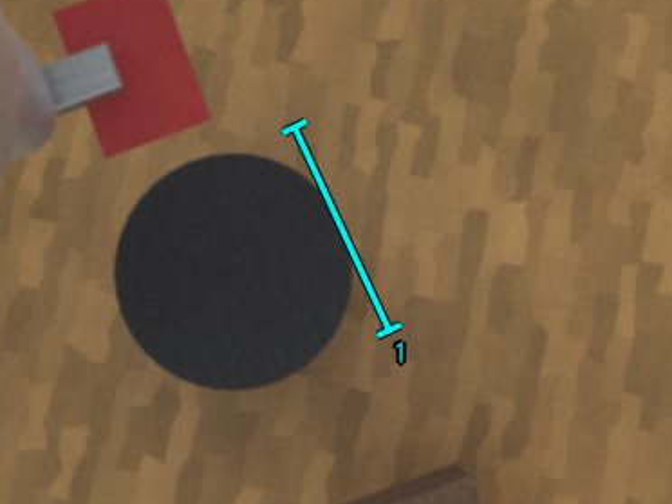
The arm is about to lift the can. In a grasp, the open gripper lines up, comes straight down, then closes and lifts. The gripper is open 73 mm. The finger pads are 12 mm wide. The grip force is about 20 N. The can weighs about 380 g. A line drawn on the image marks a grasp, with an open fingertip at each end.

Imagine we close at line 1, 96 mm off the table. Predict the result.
It slips out as the fingers close.
